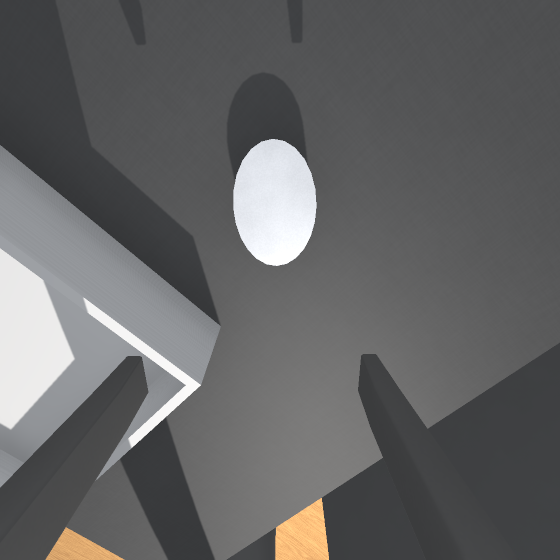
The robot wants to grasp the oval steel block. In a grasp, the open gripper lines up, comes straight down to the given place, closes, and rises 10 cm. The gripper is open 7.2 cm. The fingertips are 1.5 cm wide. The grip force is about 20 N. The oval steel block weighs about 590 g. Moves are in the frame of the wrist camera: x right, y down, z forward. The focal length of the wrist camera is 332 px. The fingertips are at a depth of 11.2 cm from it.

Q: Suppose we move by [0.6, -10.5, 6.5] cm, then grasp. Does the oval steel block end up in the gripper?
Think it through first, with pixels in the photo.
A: Open fingertips: [205, 142] and [341, 141]
Their height above the table: 2.3 cm
Way in: clear.
The fingers overlap it by 1.0 cm from their tips.
They meet a corner or a slope.
That's too steep for friction to hold.
Answer: No.
